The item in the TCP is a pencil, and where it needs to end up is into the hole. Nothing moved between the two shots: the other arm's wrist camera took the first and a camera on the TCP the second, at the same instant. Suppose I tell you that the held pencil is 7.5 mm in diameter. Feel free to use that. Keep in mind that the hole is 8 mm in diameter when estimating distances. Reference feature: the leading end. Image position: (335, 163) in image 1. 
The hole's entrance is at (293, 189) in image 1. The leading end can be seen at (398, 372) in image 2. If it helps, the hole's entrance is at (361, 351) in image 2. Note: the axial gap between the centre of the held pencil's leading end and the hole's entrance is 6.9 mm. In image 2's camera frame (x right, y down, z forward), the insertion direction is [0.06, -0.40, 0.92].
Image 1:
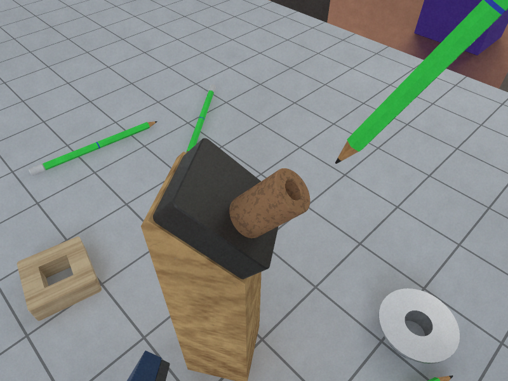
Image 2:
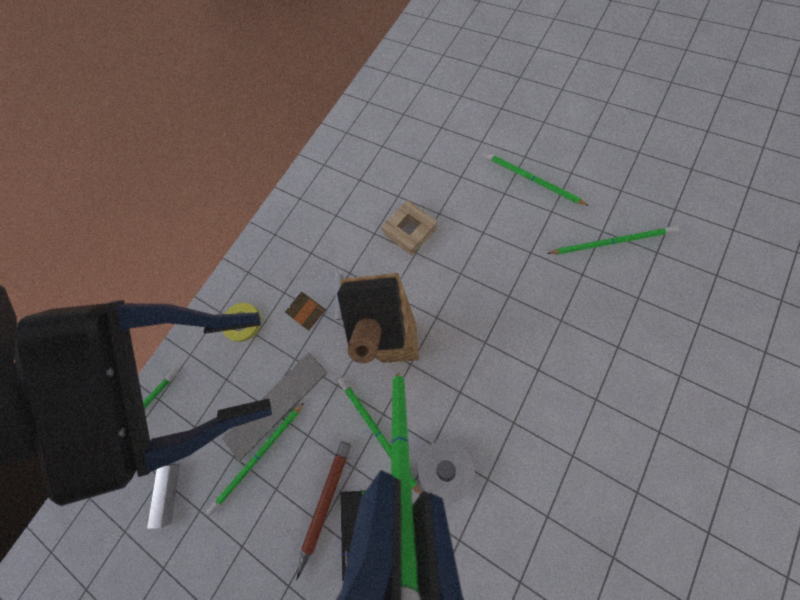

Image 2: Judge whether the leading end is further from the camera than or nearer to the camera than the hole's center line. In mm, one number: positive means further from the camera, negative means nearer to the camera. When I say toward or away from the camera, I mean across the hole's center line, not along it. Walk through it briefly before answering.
Image 2: leading end at (398, 372), hole at (361, 351)
Image 1: leading end at (335, 163), hole at (293, 189)
Let g be the gap along the axis, d the offset away from image 2's camera, and s the offset to the right in image 2
s ≈ 24.0 mm
In image 2 it looks 6.3 mm out along the axis: 0.55 g + 0.83 d - 0.09 s = 6.3
In image 1 it looks 19.7 mm out along the axis: 0.82 g + 0.14 d + 0.55 s = 19.7
Solving: g = 7.0 mm, d = 5.6 mm
Final answer: 5.6
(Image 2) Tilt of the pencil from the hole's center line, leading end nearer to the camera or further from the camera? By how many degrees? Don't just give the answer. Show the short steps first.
Leading end at (398, 372)
50 mm back along its center line: (399, 418)
If it were straight, that would be at (391, 437)
The difference has a component of 18.6 px nearer to the camera
At about 1.68 px/mm, that's 18.6 / 1.68 = 11.1 mm
Its tail end leans asin(11.1 / 50) = 13° that way, so its leading end points further from the camera
Final answer: Further, 13°
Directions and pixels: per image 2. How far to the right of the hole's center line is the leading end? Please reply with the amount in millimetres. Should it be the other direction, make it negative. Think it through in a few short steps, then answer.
Leading end at (398, 372), hole at (361, 351)
Gap along the axis ≈ 6.9 mm
Pushed straight in, it lands at (399, 366)
Its miss has a component of 39.3 px to the right
Scale that way ≈ 1.64 px/mm
Offset = 39.3 / 1.64 = 24.0 mm
Final answer: 24.0
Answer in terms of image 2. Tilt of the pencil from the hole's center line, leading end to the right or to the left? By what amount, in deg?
Left, 2°
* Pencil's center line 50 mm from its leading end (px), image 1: (437, 62)
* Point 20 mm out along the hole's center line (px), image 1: (337, 164)
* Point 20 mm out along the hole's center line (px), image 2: (356, 370)
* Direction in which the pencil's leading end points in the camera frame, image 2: [-0.01, -0.19, 0.98]
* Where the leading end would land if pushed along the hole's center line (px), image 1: (322, 170)
